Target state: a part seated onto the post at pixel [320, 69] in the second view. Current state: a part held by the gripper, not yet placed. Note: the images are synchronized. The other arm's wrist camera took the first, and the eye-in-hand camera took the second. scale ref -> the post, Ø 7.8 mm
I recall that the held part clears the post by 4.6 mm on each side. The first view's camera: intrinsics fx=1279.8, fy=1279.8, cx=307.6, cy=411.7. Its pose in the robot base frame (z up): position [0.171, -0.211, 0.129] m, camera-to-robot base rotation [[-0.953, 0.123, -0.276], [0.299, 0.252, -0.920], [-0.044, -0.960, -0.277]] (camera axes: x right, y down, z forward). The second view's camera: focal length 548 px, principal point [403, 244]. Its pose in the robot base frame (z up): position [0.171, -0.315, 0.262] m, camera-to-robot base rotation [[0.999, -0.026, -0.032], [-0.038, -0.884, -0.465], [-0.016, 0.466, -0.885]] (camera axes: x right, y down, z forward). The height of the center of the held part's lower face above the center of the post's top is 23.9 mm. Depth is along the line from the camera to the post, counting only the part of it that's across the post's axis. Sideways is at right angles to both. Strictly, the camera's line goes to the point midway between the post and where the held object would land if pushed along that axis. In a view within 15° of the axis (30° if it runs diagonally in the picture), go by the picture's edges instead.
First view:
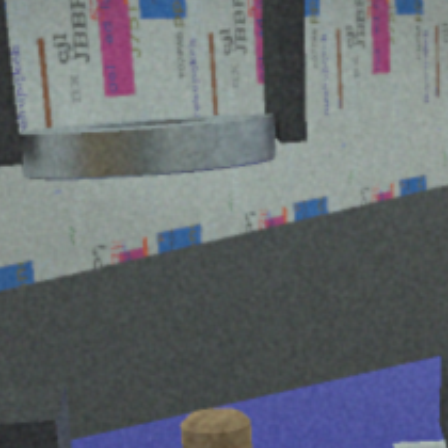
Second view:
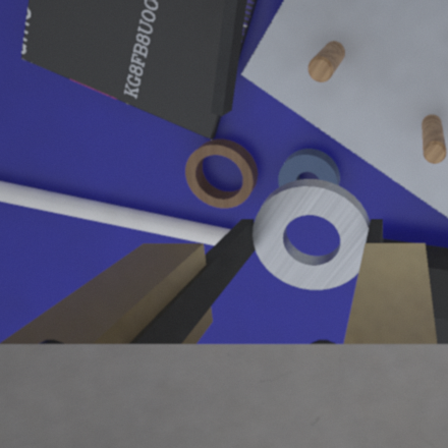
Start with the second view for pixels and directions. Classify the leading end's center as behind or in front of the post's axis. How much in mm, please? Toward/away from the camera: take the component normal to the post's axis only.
behind, 38.7 mm
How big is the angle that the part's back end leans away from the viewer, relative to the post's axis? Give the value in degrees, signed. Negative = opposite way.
+1
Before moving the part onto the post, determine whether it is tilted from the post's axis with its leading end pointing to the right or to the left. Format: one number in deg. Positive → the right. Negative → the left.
-1
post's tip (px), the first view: [215, 415]
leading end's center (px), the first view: [150, 166]
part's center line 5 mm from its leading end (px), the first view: [147, 129]
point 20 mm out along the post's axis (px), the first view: [203, 235]
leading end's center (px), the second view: [314, 231]
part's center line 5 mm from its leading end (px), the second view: [312, 239]
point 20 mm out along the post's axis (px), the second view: [309, 83]
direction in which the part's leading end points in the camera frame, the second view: [0.00, -0.48, 0.88]
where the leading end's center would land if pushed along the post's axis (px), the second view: [325, 200]
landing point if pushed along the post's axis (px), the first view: [163, 335]
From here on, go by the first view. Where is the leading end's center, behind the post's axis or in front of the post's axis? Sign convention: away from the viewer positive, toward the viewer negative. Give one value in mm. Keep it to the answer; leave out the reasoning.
+43.2
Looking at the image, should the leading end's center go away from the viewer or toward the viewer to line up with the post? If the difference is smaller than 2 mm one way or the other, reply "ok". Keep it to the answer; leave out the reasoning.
toward
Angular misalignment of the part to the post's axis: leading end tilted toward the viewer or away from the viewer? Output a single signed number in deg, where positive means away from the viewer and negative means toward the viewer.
-1
